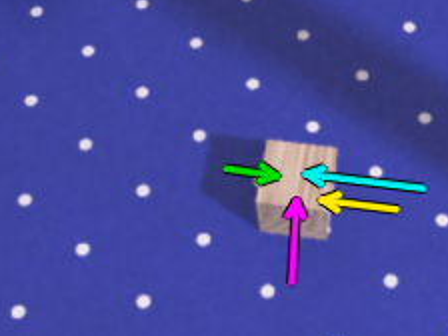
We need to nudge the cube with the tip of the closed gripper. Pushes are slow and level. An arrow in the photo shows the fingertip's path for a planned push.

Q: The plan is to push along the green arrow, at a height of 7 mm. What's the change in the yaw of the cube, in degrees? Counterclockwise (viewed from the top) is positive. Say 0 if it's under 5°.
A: -19
